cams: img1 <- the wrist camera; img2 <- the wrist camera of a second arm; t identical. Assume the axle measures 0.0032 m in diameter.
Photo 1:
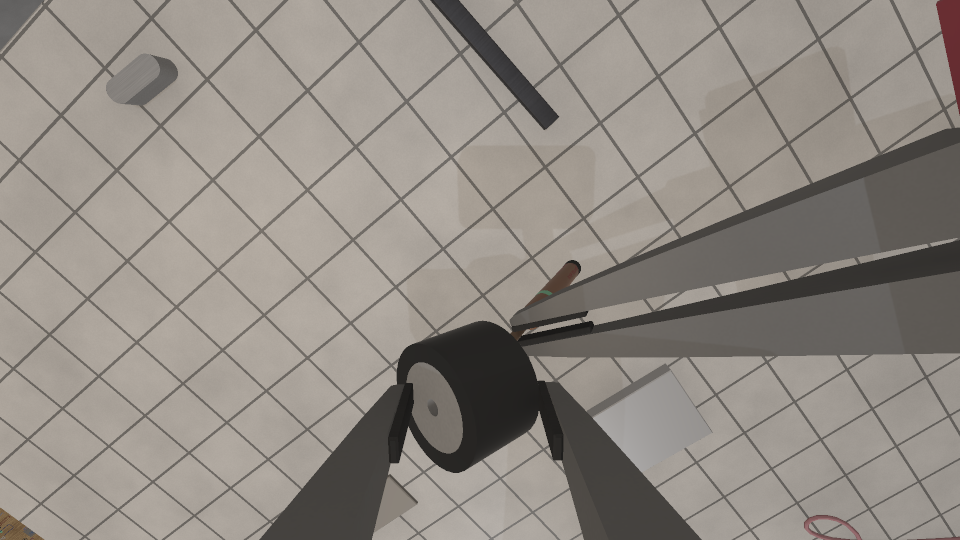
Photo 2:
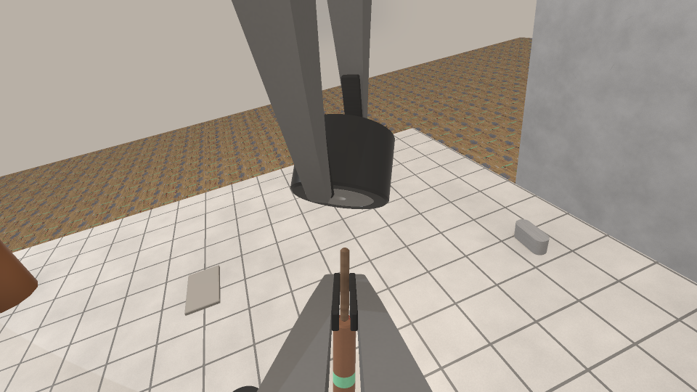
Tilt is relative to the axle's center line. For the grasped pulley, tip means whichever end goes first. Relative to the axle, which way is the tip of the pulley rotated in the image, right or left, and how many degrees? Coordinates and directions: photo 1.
Right, 26 degrees
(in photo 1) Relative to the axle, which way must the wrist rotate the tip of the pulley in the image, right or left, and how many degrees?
Left, 26 degrees
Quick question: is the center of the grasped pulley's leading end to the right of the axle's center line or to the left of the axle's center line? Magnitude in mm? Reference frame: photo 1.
right, 3.7 mm
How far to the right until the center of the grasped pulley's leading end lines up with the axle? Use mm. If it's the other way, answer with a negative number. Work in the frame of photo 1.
-3.7
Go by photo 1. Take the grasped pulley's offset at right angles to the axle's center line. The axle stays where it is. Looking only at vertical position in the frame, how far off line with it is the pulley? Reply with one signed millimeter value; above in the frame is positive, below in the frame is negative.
-0.7 mm
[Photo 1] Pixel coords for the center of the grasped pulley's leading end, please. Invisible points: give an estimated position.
(496, 377)
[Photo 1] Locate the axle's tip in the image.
(504, 347)
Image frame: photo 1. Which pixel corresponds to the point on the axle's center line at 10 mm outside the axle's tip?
(493, 360)
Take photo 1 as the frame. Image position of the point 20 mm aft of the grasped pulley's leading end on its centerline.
(436, 405)
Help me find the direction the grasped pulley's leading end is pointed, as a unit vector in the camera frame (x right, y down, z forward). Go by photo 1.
[0.75, -0.19, 0.64]
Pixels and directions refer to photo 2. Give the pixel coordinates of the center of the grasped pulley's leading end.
(339, 198)
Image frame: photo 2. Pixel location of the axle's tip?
(344, 248)
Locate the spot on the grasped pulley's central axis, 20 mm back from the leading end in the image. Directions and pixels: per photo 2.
(346, 140)
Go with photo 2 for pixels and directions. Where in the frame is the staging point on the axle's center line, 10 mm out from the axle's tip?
(345, 220)
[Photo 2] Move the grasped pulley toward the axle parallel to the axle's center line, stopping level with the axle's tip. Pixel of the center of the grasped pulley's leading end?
(339, 251)
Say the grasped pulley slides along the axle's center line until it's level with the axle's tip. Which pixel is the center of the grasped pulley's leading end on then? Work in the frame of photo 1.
(516, 351)
